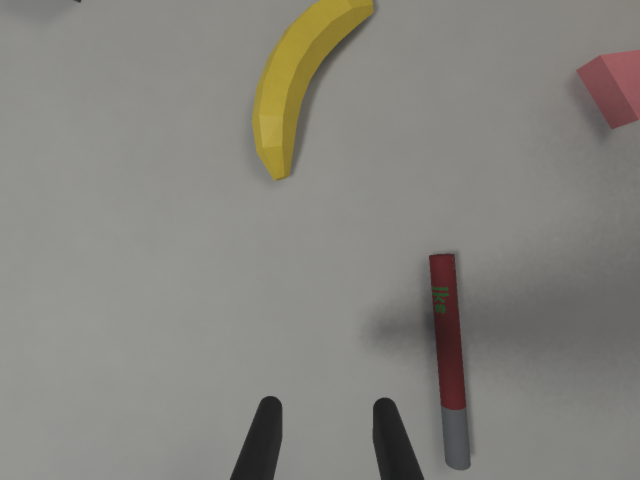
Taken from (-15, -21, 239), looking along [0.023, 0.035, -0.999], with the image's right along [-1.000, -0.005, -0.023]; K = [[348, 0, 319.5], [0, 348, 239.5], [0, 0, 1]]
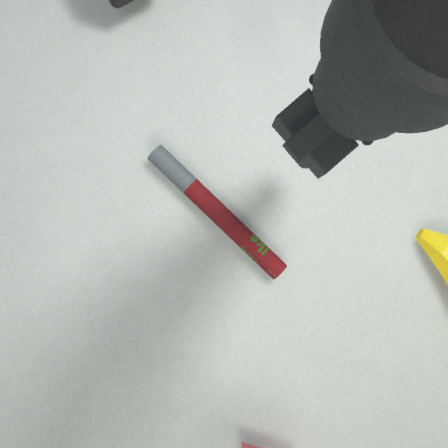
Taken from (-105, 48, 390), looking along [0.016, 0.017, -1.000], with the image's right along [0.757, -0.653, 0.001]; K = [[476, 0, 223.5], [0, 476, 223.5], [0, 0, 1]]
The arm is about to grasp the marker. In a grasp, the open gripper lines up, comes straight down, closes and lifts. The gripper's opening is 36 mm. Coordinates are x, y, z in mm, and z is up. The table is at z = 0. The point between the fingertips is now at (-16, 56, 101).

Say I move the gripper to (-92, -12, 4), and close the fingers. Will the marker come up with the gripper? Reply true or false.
false

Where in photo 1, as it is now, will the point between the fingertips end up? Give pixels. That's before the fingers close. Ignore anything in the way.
(442, 242)
